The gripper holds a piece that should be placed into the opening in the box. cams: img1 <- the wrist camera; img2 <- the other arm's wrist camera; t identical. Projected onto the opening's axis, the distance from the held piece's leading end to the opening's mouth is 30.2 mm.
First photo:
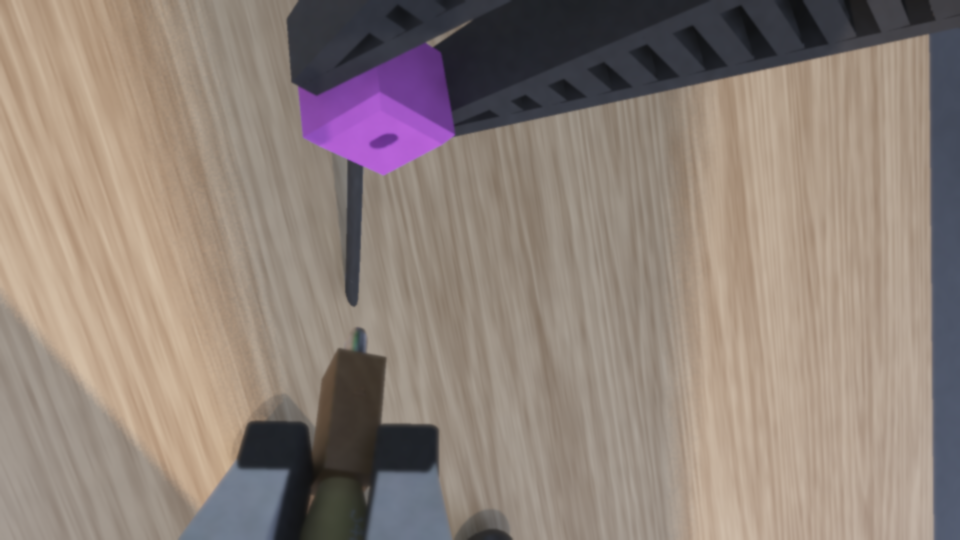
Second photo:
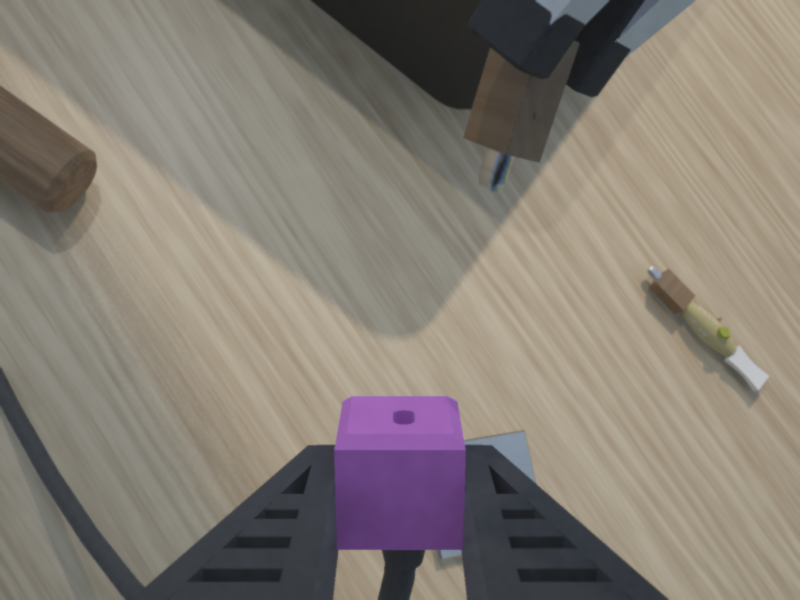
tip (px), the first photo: [357, 333]
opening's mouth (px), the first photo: [383, 141]
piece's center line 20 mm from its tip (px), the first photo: [339, 498]
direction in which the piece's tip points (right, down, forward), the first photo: [0.01, -0.83, 0.56]
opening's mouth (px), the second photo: [403, 416]
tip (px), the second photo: [488, 188]
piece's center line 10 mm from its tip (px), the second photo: [514, 106]
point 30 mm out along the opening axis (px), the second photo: [404, 190]
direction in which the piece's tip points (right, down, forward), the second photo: [-0.27, 0.92, 0.28]
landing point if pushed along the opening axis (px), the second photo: [480, 416]
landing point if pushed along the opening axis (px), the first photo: [332, 115]

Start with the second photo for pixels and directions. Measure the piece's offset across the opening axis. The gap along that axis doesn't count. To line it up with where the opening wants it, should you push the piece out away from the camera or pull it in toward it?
Pull in

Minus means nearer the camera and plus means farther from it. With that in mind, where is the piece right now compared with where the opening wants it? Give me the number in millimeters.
+0.6 mm

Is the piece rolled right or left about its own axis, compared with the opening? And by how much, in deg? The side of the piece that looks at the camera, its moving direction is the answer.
right, 32°

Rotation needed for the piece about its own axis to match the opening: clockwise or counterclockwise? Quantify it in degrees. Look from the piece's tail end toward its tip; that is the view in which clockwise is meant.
clockwise, 32°

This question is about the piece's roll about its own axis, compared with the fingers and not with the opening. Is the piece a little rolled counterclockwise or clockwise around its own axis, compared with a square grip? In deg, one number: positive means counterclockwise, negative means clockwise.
-20

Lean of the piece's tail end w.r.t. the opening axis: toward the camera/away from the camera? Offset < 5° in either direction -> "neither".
neither

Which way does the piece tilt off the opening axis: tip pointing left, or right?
left

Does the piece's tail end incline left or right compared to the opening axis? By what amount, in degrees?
right, 16°

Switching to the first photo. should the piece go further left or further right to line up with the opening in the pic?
further right

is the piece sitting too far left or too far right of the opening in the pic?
too far left

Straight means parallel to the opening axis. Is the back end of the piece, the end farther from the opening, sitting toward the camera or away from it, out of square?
Toward the camera

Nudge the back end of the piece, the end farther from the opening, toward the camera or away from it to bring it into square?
Away from it
